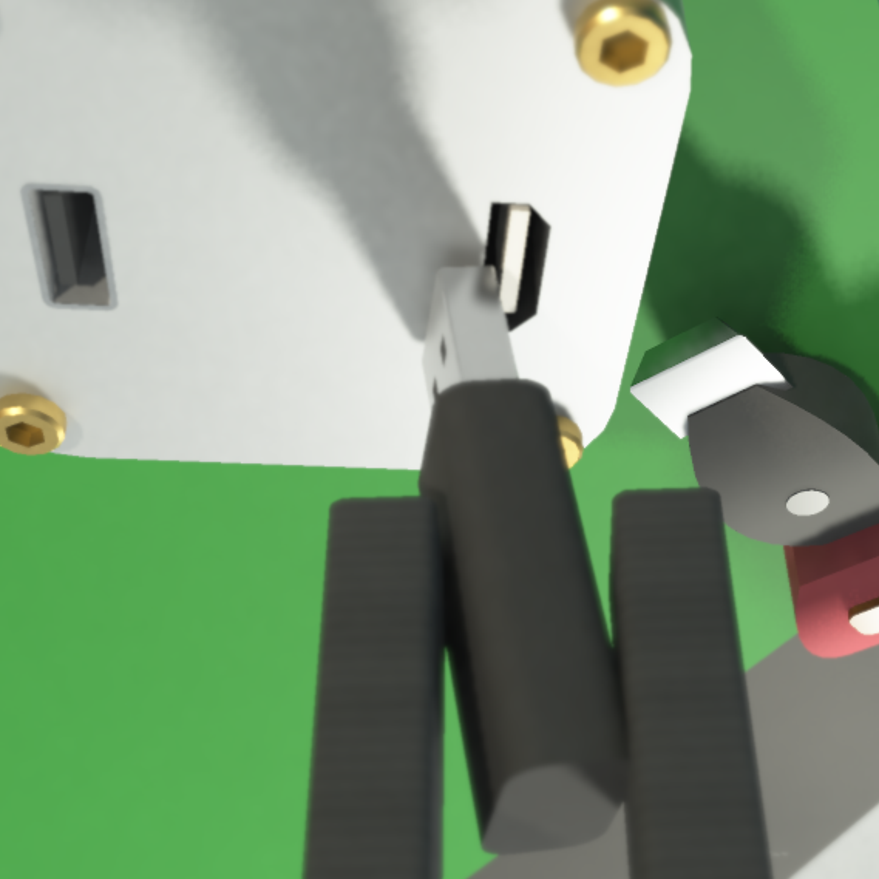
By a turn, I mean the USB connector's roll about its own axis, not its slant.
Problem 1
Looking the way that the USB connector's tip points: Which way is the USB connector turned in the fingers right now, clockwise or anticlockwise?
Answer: Clockwise
